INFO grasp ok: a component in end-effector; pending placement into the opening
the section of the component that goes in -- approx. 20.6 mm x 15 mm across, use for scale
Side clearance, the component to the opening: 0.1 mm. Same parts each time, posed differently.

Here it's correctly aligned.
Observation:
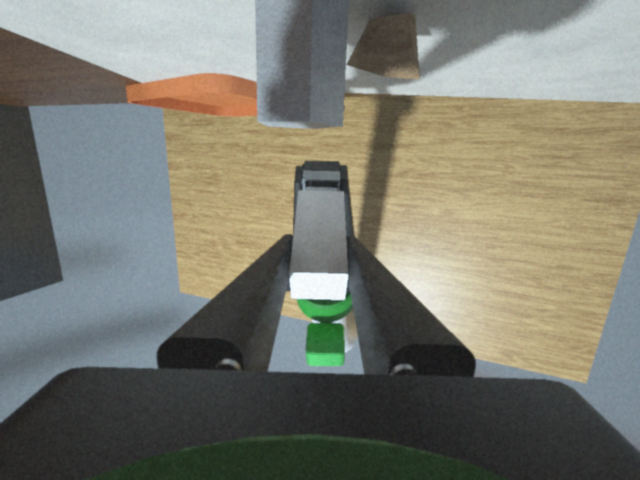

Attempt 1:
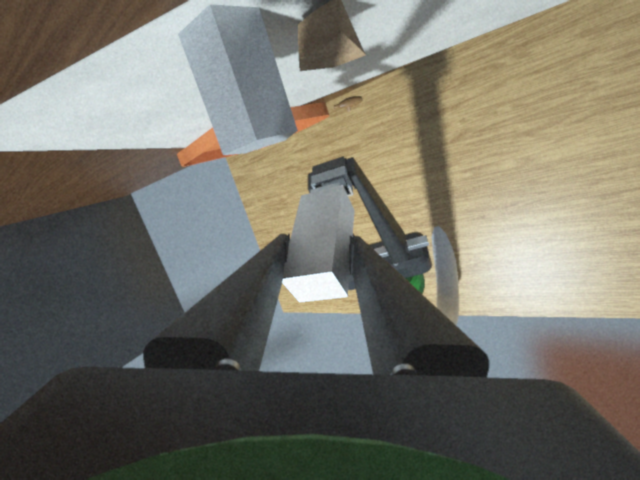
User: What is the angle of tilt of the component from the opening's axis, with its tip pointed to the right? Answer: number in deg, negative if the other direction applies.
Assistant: 6

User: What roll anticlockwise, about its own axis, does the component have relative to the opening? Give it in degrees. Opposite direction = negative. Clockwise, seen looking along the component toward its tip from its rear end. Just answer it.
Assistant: 2

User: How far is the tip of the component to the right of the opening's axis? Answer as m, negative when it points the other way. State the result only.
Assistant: -0.0020

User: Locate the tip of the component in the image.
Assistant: (329, 193)

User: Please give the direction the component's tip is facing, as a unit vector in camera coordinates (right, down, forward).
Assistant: [0.13, -0.75, 0.65]

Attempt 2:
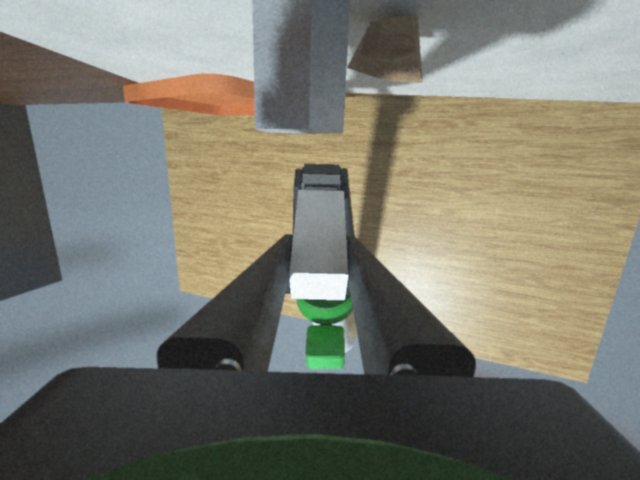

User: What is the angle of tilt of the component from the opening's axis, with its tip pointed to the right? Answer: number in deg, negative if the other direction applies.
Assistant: 0

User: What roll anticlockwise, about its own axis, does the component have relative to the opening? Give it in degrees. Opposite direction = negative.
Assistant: 0

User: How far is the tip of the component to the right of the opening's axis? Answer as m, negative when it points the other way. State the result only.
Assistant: 0.0000

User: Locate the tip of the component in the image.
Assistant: (320, 195)

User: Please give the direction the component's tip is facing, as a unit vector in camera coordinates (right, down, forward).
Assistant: [0.02, -0.73, 0.68]

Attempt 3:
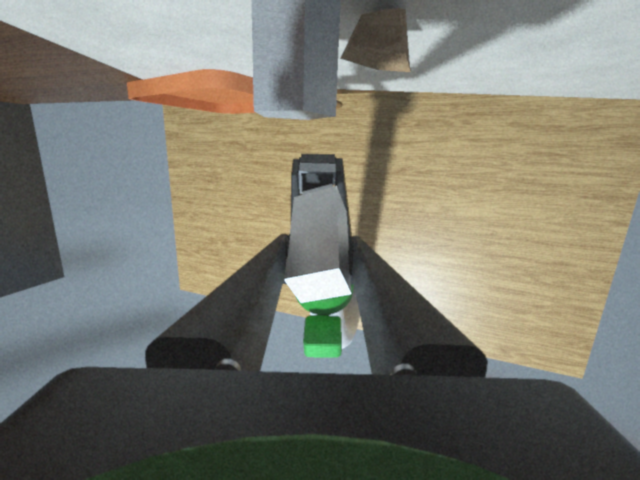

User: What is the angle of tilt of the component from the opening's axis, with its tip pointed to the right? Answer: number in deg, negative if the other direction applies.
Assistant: 0

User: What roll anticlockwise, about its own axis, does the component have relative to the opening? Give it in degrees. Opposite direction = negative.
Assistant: 20

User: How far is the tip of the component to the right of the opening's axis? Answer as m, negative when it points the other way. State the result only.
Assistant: 0.0030

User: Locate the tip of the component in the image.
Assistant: (321, 195)

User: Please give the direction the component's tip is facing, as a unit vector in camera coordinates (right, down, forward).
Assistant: [0.02, -0.73, 0.69]
